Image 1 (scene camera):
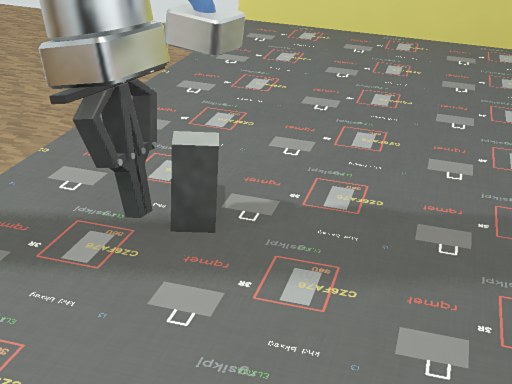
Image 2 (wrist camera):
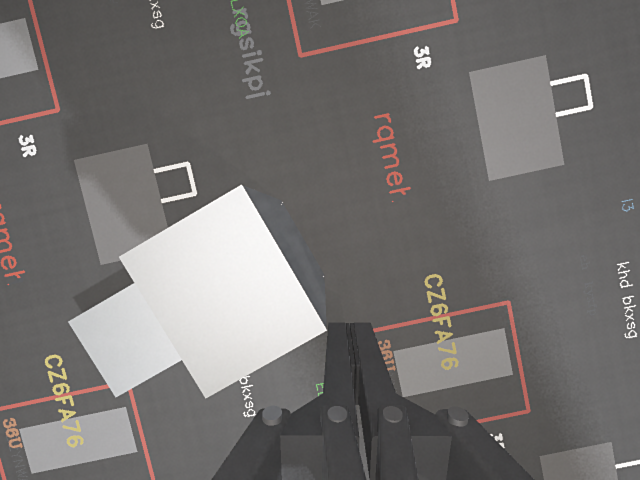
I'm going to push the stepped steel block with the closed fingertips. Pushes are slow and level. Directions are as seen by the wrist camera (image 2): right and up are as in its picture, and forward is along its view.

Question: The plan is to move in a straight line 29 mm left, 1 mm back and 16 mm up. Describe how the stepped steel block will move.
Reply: It slides along with almost no turn.

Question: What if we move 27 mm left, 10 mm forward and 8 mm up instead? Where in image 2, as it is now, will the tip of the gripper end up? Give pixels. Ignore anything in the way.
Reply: (278, 312)
